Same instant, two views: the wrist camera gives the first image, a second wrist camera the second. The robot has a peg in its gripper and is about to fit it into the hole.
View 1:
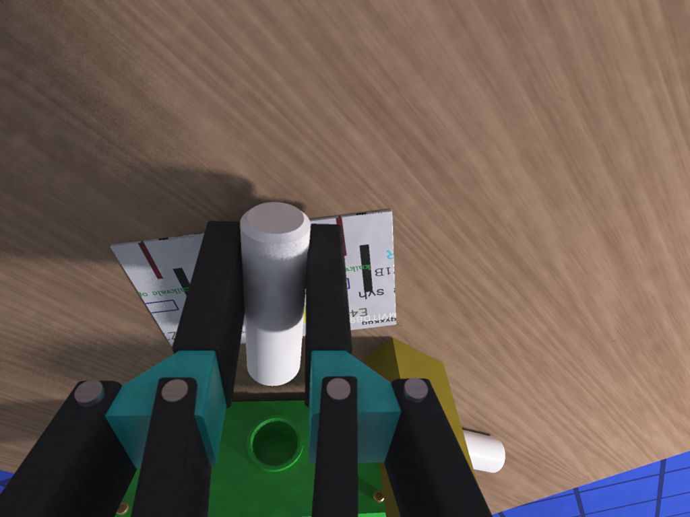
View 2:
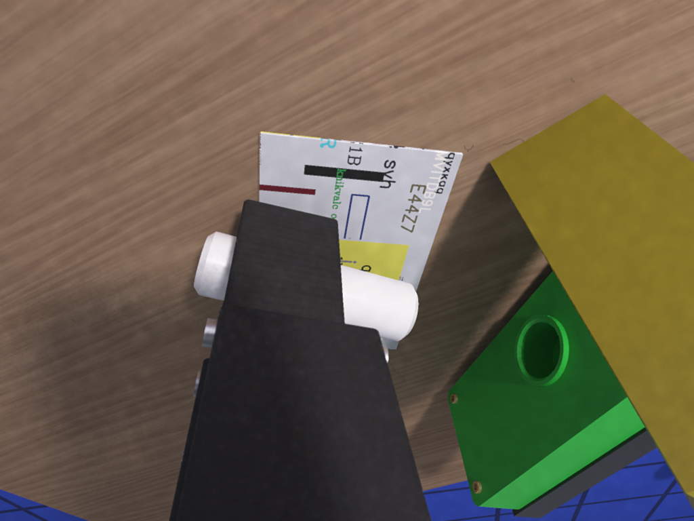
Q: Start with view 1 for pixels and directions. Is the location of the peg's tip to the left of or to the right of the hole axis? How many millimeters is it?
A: 0.5 mm right

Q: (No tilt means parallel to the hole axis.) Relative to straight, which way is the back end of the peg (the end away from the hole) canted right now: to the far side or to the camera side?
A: Far side

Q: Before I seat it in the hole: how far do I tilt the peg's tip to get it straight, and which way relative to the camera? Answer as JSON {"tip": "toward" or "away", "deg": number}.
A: {"tip": "away", "deg": 2.3}

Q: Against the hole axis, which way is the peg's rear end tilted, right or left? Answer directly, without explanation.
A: right

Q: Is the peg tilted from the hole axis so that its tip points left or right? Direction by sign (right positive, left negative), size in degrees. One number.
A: -1.8

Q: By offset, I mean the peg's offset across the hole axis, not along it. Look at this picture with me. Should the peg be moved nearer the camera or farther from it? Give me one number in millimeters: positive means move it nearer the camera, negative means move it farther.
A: +4.6 mm
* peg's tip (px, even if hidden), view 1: [273, 366]
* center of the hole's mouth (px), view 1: [275, 441]
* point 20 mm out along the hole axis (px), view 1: [274, 416]
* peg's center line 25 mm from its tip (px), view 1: [274, 316]
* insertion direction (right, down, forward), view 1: [-0.09, 0.74, 0.66]
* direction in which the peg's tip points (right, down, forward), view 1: [-0.11, 0.77, 0.63]
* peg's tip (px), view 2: [407, 313]
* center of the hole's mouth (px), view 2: [537, 349]
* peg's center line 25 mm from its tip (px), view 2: [329, 293]
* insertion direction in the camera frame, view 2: [0.95, 0.21, 0.25]
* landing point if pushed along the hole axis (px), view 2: [532, 337]
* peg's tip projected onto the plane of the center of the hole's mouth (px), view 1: [276, 430]

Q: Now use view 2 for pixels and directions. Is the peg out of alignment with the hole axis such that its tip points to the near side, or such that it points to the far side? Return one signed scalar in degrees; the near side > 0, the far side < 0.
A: +0.6

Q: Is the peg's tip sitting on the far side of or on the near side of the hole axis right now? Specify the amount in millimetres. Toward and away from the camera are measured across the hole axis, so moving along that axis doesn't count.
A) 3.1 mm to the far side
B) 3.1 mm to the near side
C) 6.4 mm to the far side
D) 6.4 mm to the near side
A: A

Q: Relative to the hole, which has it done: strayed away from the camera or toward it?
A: away
